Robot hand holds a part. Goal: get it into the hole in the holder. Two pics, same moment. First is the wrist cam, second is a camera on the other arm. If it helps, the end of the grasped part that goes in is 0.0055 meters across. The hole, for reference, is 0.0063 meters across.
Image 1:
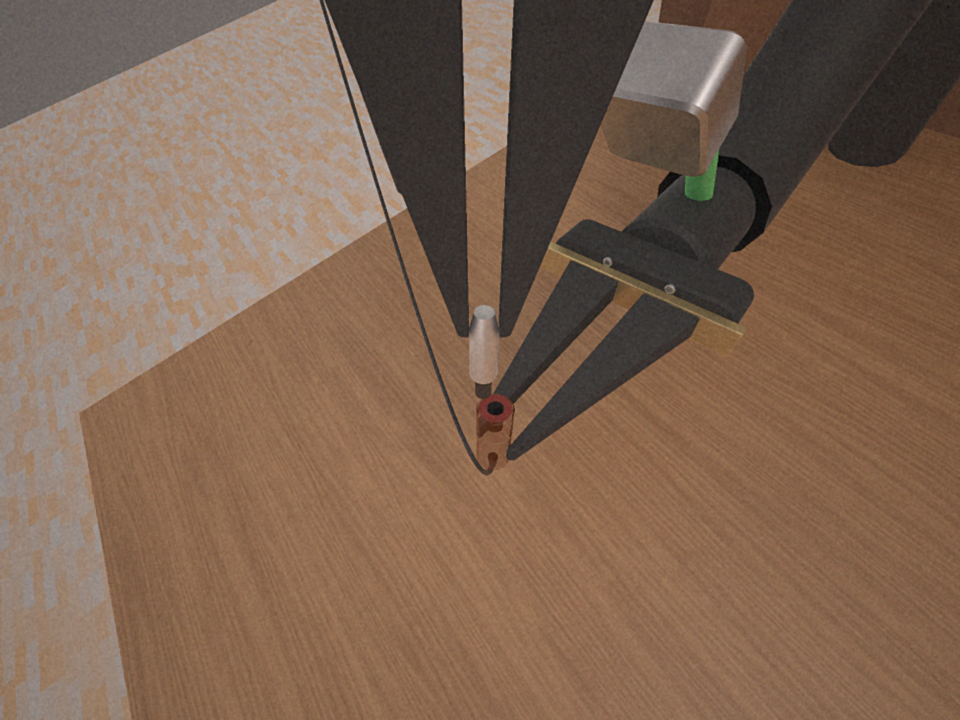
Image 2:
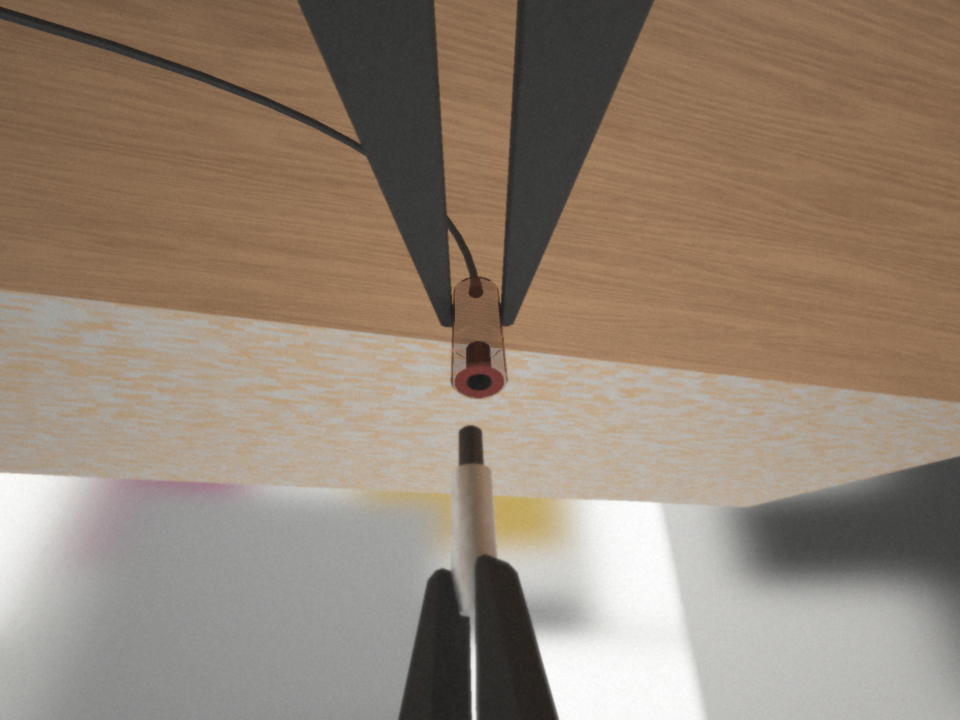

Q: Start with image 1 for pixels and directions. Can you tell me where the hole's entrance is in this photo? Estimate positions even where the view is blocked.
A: [495, 408]
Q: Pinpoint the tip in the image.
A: [483, 393]
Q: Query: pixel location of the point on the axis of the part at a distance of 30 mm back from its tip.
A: [484, 330]
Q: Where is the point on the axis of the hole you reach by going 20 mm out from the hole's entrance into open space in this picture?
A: [497, 372]
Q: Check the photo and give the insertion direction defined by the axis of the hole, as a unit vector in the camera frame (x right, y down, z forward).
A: [0.00, 0.66, 0.75]
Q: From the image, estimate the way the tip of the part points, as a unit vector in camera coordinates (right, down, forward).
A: [0.00, 0.65, 0.76]
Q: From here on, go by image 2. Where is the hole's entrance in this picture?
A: [479, 382]
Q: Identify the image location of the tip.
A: [470, 429]
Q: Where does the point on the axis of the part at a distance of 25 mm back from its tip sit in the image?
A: [473, 541]
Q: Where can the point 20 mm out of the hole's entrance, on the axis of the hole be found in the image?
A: [482, 456]
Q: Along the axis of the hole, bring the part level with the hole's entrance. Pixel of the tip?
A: [469, 393]
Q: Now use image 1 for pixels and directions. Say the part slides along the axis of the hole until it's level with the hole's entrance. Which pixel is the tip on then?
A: [482, 412]
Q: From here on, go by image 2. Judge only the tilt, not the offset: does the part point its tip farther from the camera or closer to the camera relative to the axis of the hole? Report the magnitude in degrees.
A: Closer, 1 deg
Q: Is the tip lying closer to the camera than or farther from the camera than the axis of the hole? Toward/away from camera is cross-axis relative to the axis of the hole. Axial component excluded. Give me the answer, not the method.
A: Farther
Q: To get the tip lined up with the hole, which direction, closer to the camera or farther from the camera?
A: Closer
